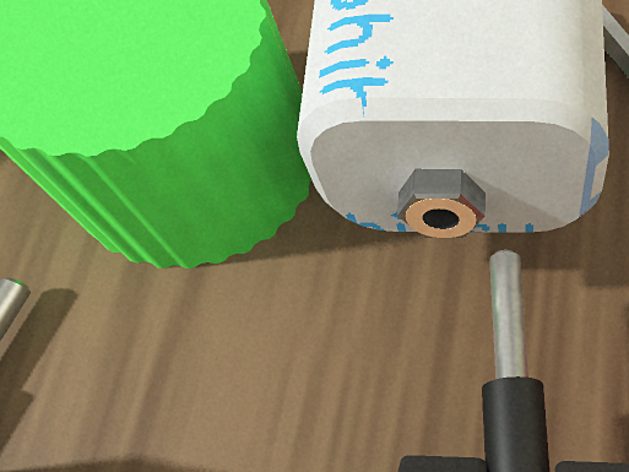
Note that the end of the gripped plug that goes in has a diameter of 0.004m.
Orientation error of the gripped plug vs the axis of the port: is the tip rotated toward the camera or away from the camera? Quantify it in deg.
toward, 1°
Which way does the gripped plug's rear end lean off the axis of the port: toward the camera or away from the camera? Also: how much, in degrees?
away, 1°
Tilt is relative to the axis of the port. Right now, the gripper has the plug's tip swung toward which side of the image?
Left
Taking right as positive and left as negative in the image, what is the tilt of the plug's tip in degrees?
-4°
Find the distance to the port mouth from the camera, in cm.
8.9 cm
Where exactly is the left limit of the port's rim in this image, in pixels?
[422, 218]
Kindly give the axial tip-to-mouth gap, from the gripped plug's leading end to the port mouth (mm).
2 mm
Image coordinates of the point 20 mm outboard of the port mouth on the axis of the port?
[433, 371]
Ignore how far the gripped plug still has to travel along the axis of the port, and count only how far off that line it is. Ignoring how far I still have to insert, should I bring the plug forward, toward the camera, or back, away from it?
I should bring it forward.
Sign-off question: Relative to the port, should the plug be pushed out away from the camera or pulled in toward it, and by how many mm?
In toward the camera, 5 mm
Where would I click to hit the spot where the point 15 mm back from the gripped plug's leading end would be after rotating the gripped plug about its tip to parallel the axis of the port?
[503, 363]
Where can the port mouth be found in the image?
[440, 218]
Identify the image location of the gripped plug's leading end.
[504, 255]
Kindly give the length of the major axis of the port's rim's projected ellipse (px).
37 px
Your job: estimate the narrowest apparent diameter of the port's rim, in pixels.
21 px
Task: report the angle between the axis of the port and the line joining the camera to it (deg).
57°
